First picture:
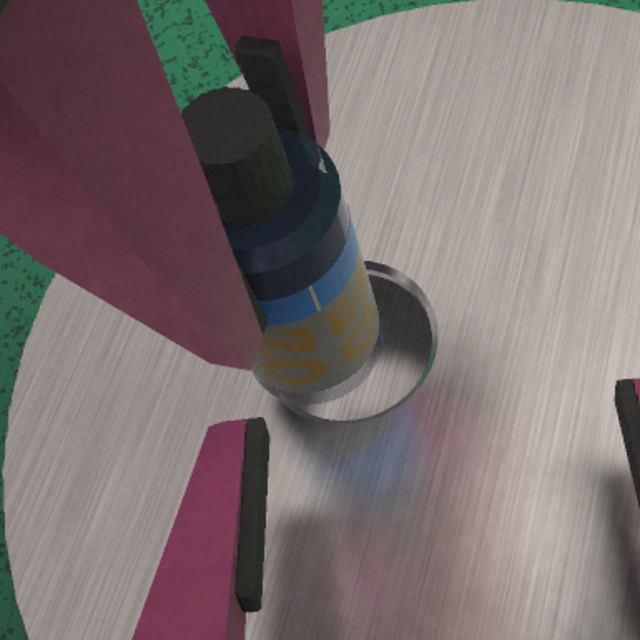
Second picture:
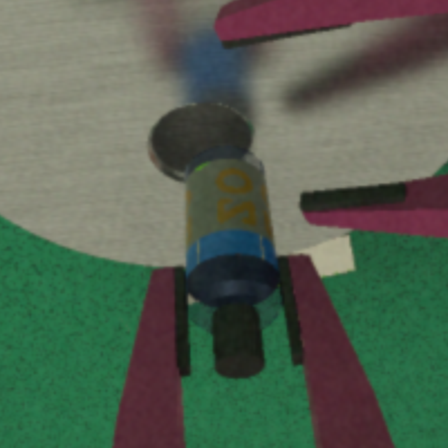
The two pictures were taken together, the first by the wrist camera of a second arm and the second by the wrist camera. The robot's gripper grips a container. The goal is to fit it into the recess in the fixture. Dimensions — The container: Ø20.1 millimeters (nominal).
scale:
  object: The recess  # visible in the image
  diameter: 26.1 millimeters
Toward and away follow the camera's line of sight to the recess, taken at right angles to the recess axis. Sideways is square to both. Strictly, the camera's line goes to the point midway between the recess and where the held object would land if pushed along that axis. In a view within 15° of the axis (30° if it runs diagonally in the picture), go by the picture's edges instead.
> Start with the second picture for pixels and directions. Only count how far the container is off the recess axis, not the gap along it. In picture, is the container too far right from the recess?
Yes
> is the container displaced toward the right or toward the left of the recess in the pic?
toward the right
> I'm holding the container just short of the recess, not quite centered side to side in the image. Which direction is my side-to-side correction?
Leftward.
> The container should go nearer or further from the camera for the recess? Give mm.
Nearer, 2.1 mm.
